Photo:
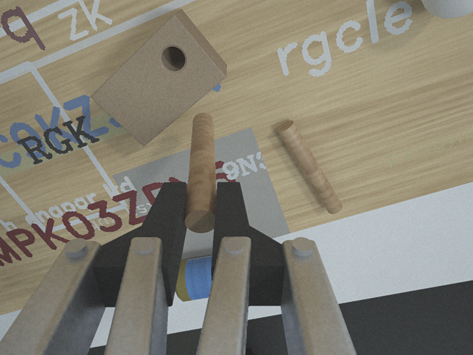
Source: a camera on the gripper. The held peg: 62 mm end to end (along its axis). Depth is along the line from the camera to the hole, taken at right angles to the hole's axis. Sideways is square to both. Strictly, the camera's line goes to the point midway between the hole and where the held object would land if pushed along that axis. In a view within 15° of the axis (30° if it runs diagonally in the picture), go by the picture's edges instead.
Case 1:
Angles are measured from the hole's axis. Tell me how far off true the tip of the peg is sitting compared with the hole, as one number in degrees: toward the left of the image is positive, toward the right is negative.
5°
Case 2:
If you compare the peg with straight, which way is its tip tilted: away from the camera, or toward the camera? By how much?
Toward the camera, 4 degrees
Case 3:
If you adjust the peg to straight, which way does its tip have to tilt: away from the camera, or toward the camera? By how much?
Away from the camera, 4 degrees
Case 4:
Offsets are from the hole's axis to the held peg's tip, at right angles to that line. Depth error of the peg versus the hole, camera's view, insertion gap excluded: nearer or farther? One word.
farther
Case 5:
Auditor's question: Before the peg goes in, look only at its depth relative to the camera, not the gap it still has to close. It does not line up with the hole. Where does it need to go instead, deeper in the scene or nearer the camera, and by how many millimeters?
Nearer the camera, 19 mm
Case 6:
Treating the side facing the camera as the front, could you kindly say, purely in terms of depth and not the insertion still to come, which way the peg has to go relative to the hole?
Toward the front
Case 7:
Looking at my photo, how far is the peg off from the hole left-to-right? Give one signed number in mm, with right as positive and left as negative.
+21 mm
